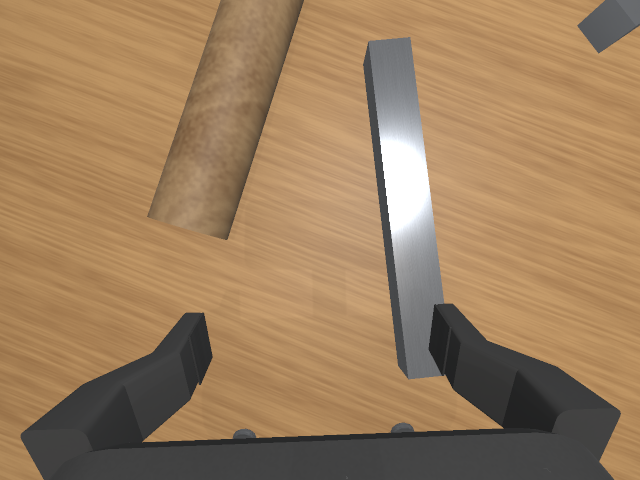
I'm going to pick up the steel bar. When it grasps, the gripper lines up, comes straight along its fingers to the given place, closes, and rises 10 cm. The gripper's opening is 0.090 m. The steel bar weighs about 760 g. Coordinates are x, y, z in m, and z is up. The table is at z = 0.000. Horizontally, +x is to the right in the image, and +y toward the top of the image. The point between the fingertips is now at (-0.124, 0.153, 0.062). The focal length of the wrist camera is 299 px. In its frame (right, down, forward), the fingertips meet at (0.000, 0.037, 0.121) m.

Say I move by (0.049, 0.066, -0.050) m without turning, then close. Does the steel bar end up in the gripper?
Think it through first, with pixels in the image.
Open fingertips: (326, 198) and (480, 193)
Their height above the table: 0.013 m
Way in: clear.
The fingers overlap it by 0.014 m from their tips.
Width at the pads: 0.025 m
Once gripped, the pads press on it head-on.
Weight: about 760 g
Center of mass: (404, 205)
The pads can hold that.
Answer: Yes

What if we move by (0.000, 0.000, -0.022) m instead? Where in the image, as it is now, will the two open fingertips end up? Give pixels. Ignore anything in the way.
(225, 323) and (413, 317)

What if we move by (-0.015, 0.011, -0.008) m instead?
(181, 305) and (389, 298)

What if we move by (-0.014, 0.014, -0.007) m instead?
(183, 298) and (391, 291)

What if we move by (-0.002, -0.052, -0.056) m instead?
(237, 402) and (392, 396)

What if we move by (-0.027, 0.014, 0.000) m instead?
(142, 299) and (364, 292)

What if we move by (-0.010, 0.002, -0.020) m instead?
(203, 321) and (394, 314)

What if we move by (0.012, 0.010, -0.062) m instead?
(265, 292) and (412, 287)

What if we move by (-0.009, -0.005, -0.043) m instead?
(220, 324) and (385, 318)
